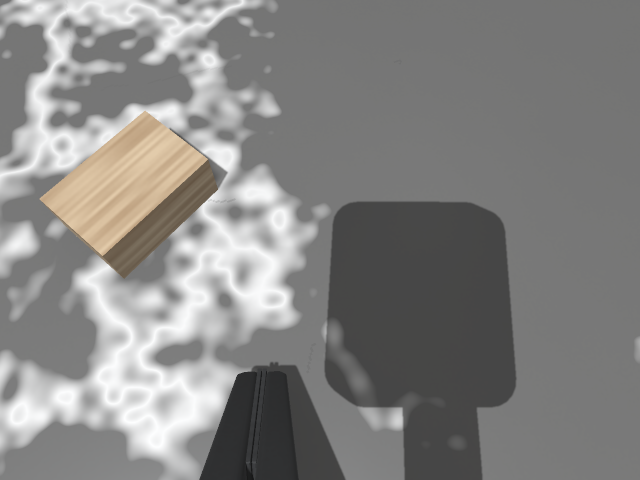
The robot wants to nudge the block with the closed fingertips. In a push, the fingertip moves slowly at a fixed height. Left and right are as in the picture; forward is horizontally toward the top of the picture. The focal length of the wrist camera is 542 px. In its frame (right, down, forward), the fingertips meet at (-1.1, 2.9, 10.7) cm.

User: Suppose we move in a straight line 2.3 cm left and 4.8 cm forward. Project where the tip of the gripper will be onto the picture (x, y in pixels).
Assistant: (171, 175)

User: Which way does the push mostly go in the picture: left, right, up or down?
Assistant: up

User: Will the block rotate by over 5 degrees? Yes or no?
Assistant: Yes

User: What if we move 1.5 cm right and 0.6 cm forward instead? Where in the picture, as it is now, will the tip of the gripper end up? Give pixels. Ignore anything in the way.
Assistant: (338, 355)
